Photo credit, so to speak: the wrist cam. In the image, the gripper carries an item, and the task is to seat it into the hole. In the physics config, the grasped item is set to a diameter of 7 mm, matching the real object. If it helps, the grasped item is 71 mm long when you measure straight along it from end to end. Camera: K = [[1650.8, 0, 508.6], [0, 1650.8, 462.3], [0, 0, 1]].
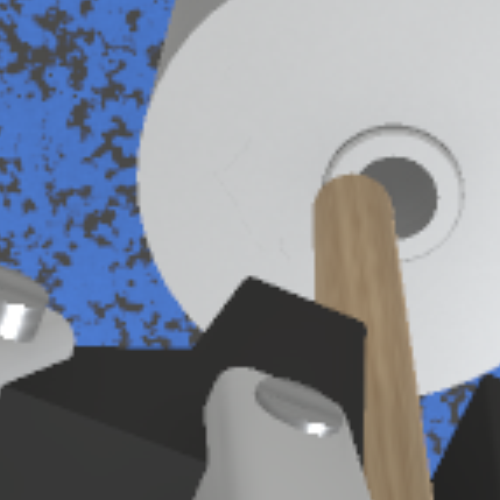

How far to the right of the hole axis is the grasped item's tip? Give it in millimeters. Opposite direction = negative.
-3.8

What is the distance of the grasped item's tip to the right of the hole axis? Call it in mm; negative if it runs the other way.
-3.8

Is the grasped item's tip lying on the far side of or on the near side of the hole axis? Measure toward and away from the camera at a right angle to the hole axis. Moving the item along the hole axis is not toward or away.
Near side

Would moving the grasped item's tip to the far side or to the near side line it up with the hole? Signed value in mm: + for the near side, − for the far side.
-2.3

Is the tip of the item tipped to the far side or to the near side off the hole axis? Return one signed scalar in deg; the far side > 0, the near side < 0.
0

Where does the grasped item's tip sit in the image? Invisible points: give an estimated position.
(352, 207)

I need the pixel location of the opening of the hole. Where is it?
(394, 198)

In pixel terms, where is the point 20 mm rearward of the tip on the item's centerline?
(360, 300)

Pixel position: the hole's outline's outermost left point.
(350, 203)

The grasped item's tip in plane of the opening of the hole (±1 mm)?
No

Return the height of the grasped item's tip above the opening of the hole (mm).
7.3

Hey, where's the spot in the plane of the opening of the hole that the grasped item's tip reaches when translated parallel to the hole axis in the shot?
(350, 179)
